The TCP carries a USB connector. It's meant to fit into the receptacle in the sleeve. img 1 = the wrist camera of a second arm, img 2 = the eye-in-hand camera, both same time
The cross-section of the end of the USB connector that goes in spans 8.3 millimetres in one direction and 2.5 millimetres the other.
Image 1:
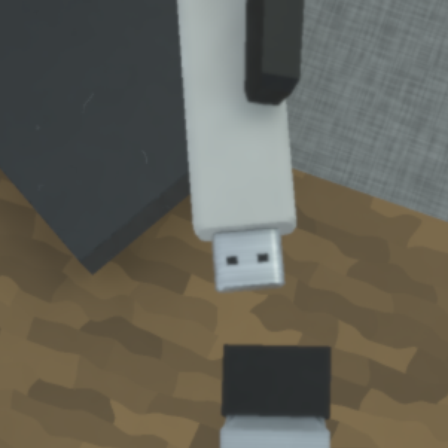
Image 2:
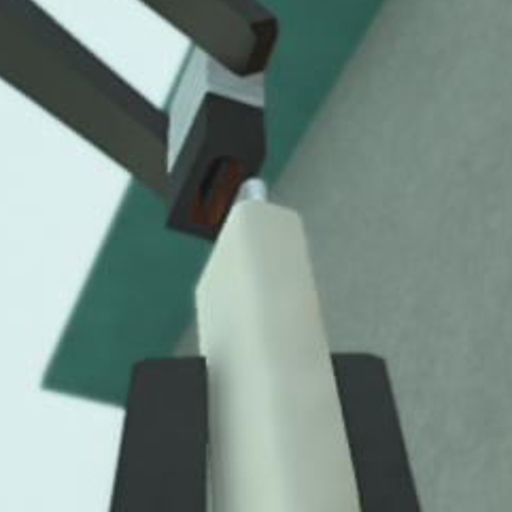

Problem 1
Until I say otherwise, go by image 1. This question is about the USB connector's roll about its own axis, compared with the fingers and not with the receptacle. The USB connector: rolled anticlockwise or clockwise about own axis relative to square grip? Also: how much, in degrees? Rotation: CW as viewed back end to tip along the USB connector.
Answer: 22° clockwise
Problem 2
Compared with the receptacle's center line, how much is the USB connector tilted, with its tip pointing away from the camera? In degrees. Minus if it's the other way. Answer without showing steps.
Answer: -1
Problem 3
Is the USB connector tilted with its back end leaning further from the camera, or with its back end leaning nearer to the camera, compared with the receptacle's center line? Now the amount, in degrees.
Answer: 1° further
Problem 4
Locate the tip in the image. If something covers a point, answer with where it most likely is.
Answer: [250, 288]
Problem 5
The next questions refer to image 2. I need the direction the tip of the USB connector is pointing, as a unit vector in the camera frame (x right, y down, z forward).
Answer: [-0.09, -0.54, 0.84]
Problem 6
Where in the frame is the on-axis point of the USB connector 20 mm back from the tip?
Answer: [260, 343]
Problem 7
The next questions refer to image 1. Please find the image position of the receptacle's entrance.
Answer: [277, 348]
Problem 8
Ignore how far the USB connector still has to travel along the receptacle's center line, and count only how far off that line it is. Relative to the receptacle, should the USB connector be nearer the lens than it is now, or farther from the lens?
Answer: Nearer
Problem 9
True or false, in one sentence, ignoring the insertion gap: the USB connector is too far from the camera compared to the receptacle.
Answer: True, it is too far from the camera.
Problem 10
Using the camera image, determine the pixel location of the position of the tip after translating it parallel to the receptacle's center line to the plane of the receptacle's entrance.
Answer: [248, 349]
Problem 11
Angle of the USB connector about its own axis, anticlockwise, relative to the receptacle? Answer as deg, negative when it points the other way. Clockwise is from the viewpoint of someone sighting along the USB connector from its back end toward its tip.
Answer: 0
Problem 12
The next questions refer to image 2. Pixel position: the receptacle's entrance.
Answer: [214, 191]
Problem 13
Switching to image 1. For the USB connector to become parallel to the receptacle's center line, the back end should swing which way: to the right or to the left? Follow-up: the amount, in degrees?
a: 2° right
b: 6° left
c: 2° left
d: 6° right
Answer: d
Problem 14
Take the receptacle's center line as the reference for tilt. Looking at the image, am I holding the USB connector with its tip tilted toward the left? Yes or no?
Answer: No
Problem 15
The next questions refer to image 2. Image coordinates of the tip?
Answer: [242, 213]
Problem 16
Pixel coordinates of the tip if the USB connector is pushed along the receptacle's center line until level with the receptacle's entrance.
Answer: [240, 169]
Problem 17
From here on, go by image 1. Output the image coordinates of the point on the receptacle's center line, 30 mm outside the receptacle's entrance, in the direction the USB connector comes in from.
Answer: [283, 100]
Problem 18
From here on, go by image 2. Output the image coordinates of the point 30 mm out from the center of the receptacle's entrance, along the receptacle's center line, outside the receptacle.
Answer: [215, 407]
